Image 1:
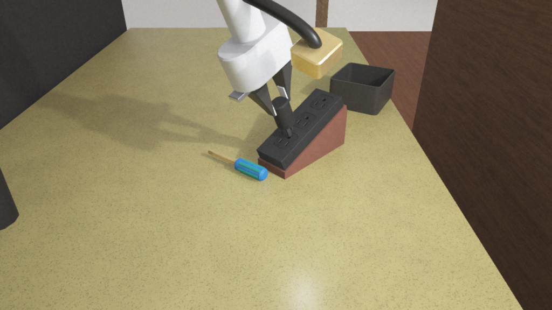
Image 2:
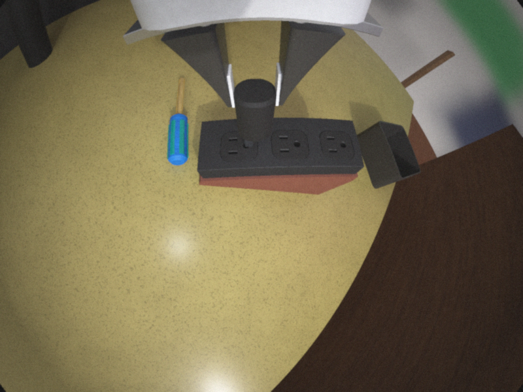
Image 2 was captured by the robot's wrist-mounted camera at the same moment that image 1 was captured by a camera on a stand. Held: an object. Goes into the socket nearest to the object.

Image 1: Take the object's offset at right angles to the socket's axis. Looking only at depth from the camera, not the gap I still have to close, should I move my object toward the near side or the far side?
Toward the near side.
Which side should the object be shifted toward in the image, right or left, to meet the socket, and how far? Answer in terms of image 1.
Left, 8.7 mm
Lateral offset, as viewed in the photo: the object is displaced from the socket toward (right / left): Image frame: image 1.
Right
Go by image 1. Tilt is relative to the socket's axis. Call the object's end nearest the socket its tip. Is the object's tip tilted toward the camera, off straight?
Yes.
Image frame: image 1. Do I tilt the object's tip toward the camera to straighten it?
No.
